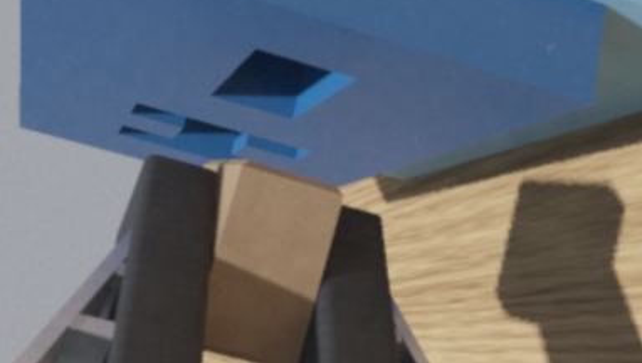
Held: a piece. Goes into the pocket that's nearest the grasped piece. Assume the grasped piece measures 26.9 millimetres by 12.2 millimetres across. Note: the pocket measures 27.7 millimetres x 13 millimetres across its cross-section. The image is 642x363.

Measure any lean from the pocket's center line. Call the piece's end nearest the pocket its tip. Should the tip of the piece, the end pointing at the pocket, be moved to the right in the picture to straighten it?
No

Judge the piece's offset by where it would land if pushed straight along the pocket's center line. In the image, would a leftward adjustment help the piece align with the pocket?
Yes

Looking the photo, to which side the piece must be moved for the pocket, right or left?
Left

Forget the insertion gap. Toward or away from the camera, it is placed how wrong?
Too much toward the camera

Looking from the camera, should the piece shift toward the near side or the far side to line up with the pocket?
Far side

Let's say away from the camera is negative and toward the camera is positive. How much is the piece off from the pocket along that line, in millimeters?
+5 mm

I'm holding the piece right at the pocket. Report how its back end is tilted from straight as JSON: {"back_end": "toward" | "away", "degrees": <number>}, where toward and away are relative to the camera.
{"back_end": "away", "degrees": 8}

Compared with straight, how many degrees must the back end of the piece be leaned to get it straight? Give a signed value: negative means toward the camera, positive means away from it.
-8°

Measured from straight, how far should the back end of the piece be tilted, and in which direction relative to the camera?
8°, toward the camera
